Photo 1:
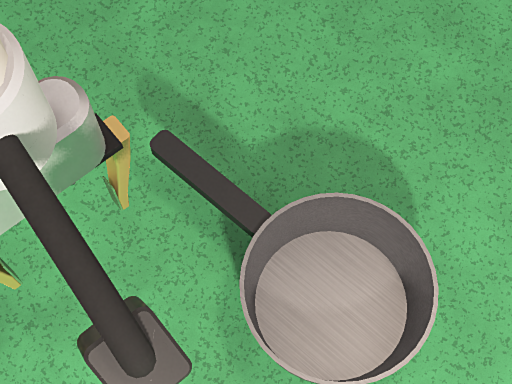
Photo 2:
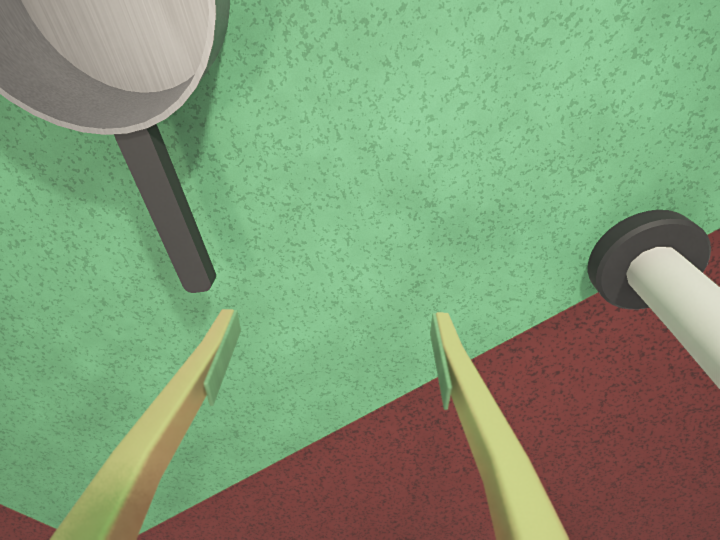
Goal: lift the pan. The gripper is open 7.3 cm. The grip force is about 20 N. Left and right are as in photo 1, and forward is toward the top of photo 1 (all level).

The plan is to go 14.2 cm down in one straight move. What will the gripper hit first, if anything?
Nothing
